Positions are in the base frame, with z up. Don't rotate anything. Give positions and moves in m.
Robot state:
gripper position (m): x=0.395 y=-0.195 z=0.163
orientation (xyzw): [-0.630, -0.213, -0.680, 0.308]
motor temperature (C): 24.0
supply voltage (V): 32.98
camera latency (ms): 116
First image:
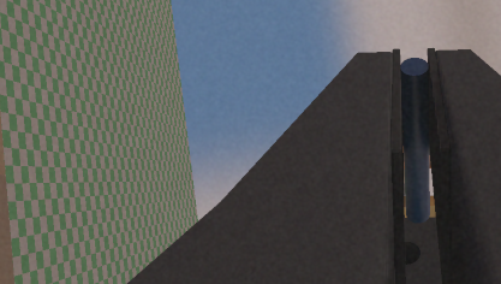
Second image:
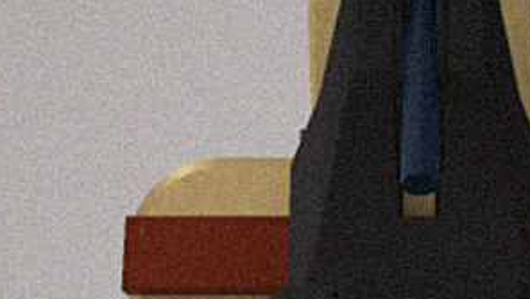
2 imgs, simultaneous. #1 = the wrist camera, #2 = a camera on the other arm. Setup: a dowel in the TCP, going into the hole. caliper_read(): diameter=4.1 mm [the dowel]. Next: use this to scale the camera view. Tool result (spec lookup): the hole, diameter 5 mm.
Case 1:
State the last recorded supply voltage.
32.98 V
